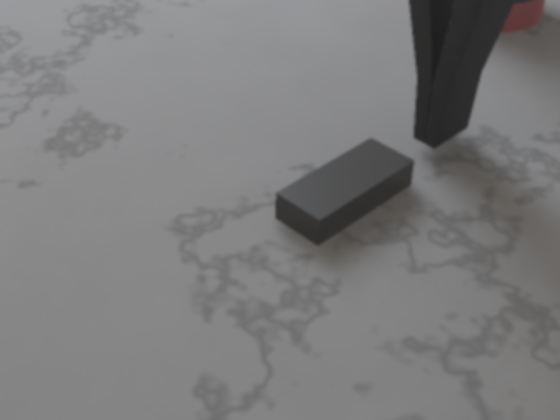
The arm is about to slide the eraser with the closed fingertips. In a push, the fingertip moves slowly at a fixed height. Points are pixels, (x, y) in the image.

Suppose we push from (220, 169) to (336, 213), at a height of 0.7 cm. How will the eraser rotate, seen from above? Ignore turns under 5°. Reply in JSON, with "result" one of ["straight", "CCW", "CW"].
{"result": "CCW"}
